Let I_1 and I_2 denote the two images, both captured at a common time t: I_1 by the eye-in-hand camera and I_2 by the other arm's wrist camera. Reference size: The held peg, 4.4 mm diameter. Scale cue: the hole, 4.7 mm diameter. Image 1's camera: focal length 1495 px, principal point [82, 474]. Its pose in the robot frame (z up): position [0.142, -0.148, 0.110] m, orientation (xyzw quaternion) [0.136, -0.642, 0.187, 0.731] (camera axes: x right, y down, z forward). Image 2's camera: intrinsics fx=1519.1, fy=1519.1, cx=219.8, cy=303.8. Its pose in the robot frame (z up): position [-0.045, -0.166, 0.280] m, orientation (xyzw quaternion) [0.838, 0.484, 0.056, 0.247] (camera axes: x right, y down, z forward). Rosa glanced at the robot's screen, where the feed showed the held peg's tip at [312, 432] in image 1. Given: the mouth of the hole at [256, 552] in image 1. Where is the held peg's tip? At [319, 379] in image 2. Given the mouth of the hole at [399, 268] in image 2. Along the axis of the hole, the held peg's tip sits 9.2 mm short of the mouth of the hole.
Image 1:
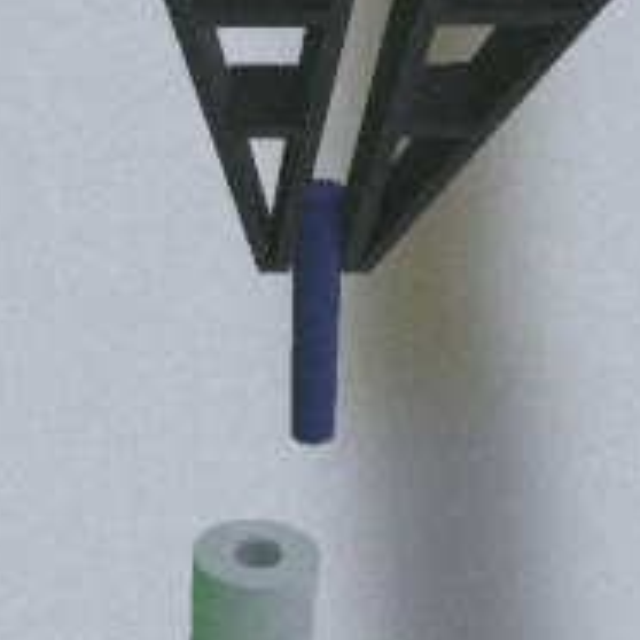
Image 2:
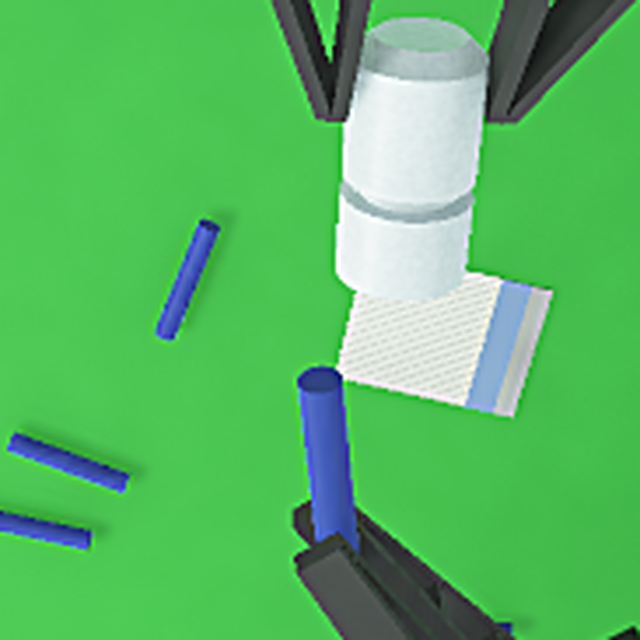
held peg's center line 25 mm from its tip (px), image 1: [318, 206]
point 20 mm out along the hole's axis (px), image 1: [267, 368]
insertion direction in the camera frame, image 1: [0.01, 0.87, 0.50]
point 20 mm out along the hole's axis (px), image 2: [384, 435]
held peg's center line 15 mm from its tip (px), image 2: [332, 495]
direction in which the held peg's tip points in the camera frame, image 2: [-0.12, -0.82, -0.56]
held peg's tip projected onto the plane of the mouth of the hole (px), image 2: [325, 297]
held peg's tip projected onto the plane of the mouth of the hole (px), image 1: [306, 511]
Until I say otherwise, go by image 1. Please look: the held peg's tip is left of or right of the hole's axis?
right
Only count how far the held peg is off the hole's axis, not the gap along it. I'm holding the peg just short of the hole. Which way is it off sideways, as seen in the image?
Right.
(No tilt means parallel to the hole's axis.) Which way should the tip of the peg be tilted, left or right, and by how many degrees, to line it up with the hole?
Left, 2 degrees
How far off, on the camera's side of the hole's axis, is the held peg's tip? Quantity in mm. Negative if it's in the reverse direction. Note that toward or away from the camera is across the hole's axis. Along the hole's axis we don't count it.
-8.4
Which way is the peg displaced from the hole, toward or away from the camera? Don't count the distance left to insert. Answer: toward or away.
away
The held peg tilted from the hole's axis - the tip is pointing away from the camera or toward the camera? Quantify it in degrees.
away, 9 degrees
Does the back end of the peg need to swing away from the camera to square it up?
Yes
